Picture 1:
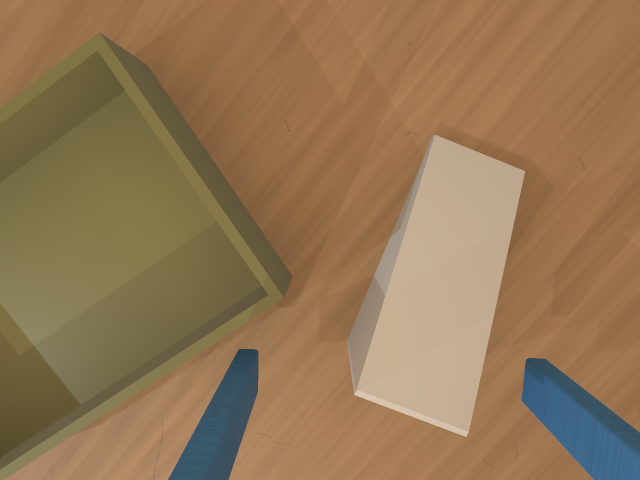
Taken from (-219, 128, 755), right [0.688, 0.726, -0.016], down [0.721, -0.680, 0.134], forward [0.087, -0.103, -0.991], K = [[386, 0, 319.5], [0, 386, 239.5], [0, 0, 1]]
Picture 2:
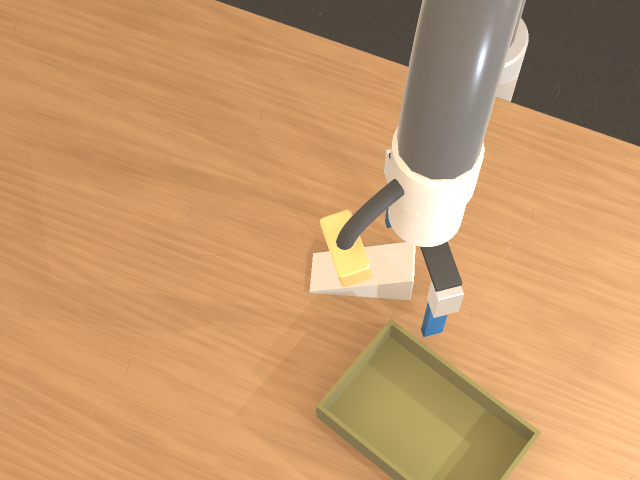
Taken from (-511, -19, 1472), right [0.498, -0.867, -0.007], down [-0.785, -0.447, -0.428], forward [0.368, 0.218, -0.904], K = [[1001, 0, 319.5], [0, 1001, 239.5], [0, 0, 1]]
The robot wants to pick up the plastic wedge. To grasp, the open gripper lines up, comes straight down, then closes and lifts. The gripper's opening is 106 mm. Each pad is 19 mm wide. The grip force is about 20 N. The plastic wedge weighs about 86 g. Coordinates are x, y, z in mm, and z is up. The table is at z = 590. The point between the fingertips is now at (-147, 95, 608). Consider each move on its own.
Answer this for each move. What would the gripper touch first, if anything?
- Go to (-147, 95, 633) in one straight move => Nothing
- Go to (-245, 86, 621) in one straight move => The tray
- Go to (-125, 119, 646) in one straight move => Nothing
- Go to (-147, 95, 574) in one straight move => The table
